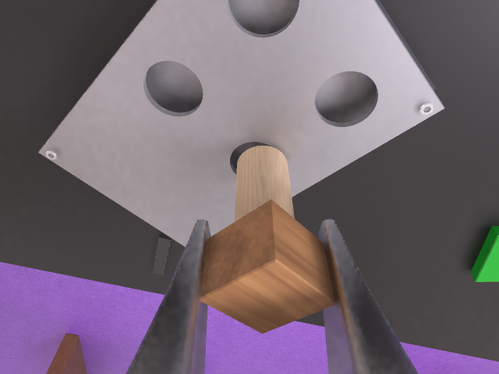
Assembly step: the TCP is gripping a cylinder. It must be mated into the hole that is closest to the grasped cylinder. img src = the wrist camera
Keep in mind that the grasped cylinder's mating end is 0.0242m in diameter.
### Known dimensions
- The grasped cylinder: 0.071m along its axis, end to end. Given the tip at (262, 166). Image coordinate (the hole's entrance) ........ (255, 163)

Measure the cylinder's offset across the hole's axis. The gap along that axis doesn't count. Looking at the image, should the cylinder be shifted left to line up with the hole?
Yes
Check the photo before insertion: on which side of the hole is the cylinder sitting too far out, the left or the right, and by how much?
The right, 3.3 mm
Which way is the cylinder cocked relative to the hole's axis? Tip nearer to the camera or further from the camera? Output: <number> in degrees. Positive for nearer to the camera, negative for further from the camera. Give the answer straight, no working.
-1
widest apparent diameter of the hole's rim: 52 px
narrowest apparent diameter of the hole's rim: 40 px
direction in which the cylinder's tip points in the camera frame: [0.00, -0.67, 0.74]
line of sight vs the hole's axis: 39°
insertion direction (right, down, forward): [0.08, -0.67, 0.74]
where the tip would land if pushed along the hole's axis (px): (262, 163)
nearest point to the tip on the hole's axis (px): (255, 165)
